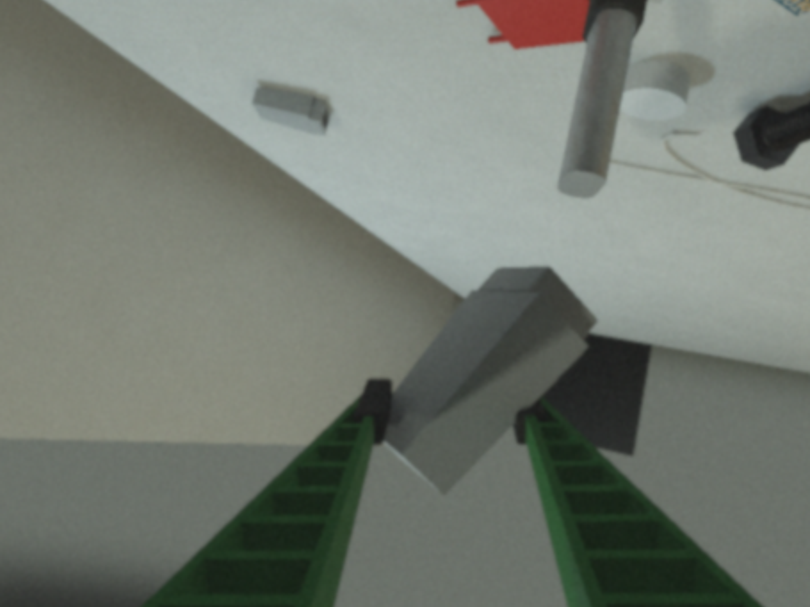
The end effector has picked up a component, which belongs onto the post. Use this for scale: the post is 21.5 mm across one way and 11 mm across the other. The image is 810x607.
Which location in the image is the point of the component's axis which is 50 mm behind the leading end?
(416, 442)

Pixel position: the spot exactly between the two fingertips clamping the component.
(449, 391)

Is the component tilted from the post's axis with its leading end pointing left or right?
right

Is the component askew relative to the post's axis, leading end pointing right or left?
right

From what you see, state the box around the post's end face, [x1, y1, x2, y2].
[557, 171, 605, 198]

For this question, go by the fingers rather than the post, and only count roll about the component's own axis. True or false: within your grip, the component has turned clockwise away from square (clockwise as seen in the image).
True

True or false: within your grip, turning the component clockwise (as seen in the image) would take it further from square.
True

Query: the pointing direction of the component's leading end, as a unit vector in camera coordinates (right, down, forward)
[0.65, -0.71, 0.27]

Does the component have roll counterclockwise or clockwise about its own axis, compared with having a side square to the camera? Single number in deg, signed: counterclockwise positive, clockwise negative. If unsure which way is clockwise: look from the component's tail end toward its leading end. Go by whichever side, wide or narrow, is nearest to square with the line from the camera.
-23

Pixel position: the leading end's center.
(544, 292)

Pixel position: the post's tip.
(580, 185)

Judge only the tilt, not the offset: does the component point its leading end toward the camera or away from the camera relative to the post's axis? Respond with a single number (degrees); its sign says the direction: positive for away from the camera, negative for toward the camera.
12

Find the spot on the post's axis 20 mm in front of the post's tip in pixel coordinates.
(566, 255)

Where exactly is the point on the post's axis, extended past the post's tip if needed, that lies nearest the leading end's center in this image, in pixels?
(558, 297)

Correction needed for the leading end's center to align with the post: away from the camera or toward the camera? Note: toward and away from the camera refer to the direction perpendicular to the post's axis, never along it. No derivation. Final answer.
away

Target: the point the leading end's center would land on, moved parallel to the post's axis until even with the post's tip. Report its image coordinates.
(567, 179)

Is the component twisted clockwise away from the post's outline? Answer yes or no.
Yes

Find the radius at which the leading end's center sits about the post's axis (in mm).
5 mm

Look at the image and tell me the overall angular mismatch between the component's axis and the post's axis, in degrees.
29°
